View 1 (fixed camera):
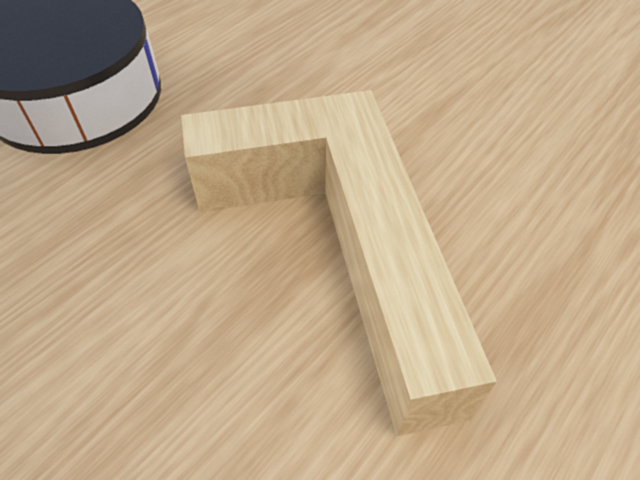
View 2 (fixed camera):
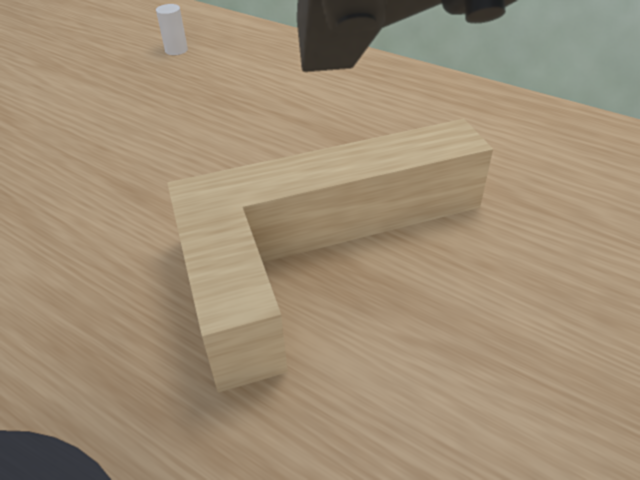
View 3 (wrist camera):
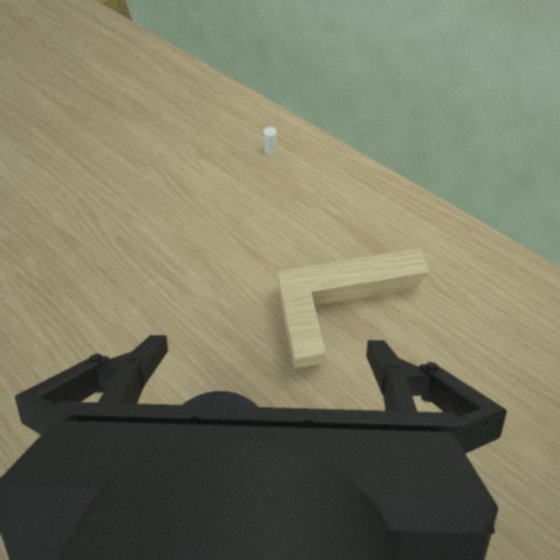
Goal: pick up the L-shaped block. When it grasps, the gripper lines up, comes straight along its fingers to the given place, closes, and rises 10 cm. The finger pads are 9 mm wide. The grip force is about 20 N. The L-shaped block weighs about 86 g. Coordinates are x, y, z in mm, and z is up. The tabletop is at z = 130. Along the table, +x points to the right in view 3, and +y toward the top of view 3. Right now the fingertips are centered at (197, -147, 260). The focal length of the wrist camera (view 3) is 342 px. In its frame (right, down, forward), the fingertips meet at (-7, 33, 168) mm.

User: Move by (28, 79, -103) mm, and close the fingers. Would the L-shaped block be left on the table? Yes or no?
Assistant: No
